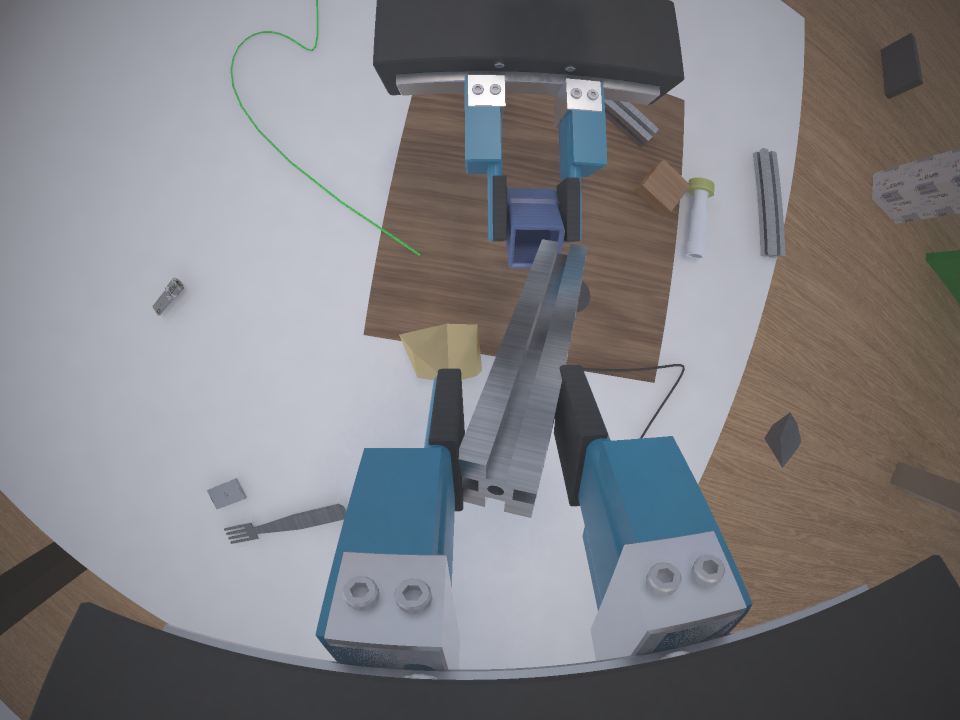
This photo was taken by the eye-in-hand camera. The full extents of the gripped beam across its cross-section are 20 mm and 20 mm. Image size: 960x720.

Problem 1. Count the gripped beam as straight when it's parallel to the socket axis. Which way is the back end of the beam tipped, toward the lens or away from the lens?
Toward the lens
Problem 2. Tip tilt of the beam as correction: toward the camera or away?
As correction, the tip should be tilted 15.2° toward the camera.
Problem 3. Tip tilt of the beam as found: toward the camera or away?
As found, the tip is tilted 15.2° away from the camera.
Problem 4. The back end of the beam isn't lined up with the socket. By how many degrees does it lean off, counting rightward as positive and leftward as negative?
-13.8°
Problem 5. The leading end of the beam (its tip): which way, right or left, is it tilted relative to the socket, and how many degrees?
Right, 13.8°
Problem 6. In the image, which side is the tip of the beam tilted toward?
Right
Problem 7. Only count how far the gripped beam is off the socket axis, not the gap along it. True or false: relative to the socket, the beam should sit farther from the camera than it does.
True
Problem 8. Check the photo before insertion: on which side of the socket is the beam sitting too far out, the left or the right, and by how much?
The right, 10.5 mm
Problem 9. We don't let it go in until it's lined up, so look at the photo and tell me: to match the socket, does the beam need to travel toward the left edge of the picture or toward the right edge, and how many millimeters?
Toward the left edge, 10.5 mm
